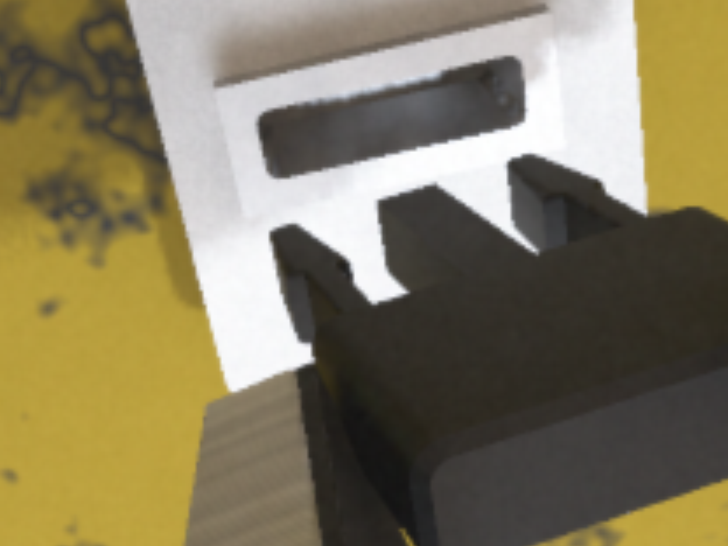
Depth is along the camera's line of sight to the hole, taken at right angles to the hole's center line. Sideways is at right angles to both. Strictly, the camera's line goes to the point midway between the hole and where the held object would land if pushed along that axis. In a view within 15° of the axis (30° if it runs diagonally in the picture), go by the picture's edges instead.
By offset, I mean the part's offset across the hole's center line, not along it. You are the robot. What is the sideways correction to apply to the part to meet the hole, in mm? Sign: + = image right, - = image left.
+3.1 mm
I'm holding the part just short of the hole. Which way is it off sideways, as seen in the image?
Left.
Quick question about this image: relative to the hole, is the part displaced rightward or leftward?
It's displaced leftward.
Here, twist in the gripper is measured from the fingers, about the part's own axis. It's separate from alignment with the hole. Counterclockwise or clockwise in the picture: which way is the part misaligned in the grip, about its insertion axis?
clockwise
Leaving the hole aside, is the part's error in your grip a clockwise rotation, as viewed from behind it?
Yes
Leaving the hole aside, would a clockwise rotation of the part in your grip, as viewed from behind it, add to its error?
Yes
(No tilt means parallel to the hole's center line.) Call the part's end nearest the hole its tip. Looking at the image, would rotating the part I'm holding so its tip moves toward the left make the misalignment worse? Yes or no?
Yes
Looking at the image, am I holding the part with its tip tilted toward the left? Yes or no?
Yes
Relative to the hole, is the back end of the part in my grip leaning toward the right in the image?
Yes
